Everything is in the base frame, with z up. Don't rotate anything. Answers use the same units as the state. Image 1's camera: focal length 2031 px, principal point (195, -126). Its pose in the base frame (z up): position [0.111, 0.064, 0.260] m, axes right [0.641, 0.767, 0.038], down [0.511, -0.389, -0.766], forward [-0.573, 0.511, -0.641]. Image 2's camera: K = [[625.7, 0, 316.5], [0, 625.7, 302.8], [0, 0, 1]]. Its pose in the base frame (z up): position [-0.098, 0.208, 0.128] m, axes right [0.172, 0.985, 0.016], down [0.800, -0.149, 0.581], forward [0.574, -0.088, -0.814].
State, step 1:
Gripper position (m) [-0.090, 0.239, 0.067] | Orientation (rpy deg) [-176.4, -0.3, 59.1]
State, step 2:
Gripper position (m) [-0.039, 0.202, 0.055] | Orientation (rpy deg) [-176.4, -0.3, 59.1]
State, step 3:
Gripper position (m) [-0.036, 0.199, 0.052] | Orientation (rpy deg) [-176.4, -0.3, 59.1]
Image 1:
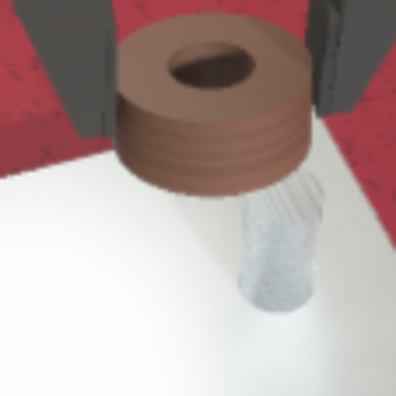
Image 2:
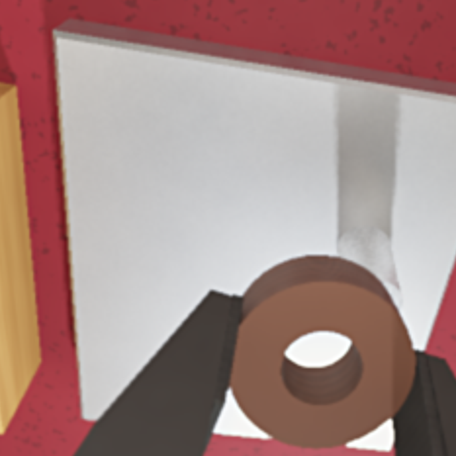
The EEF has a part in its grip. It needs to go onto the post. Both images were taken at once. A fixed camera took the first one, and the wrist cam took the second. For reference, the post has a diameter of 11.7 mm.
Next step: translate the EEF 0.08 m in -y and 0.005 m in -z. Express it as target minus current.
[0.000, -0.080, -0.005]
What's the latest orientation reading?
[-176.4, -0.3, 59.1]
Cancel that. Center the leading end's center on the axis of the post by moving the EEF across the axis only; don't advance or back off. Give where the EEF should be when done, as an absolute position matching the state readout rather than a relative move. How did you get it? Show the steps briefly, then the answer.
Now at [-0.036, 0.199, 0.052]
Move by [0.006, 0.010, 0.000]
x: -0.036 + 0.006 = -0.030
y: 0.199 + 0.010 = 0.209
z: 0.052 + 0.000 = 0.052
Final answer: [-0.030, 0.209, 0.052]
